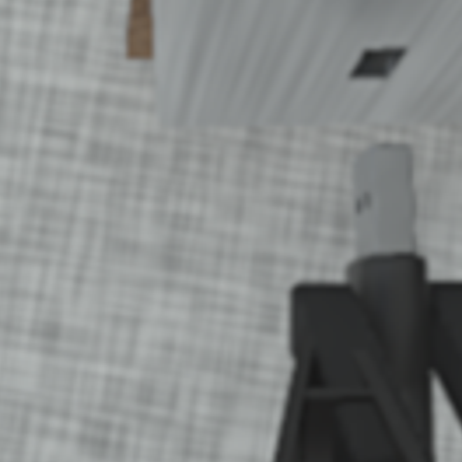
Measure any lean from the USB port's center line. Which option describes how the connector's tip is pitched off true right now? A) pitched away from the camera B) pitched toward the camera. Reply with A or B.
B
